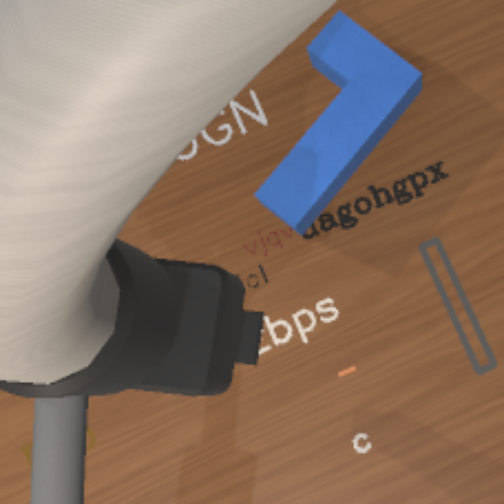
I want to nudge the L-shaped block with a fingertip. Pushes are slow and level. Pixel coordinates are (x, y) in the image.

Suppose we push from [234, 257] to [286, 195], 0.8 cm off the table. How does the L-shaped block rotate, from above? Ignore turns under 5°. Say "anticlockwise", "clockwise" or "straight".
straight
